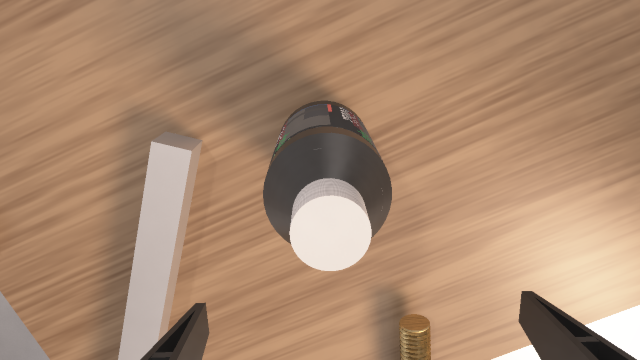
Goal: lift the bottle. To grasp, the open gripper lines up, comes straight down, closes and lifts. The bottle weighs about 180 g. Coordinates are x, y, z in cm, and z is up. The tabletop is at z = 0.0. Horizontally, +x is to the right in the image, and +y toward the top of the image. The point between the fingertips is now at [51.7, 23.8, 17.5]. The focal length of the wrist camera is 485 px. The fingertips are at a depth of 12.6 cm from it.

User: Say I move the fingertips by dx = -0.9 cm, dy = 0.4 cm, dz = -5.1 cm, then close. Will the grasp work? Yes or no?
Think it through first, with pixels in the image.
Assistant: Open fingertips: [211, 228] and [438, 219]
Their height above the table: 12.4 cm
Way in: clear.
The fingers overlap it by 0.8 cm from their tips.
Width at the pads: 2.7 cm
Once gripped, the pads press on it head-on.
Weight: about 180 g
Center of mass: [325, 171], 0.1 cm horizontally from the middle of where it's gripped
The pads can hold that.
Answer: Yes

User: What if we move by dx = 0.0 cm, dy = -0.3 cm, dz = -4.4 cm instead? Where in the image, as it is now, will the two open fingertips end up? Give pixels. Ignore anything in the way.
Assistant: [234, 253] and [468, 244]

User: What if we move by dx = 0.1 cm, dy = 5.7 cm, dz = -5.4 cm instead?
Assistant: [232, 74] and [478, 65]

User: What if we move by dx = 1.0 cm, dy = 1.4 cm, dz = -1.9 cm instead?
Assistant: [252, 239] and [533, 229]

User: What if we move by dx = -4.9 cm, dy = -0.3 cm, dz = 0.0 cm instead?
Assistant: [18, 327] and [329, 316]
